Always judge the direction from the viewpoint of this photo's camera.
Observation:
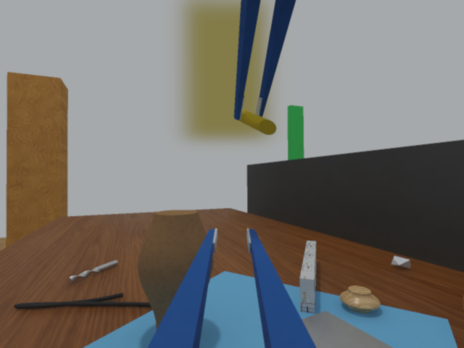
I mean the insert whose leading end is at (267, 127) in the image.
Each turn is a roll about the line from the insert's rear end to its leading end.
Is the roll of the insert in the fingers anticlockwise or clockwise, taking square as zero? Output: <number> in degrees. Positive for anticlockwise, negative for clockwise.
-16
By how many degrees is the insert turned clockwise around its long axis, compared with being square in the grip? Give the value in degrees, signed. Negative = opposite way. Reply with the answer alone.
16
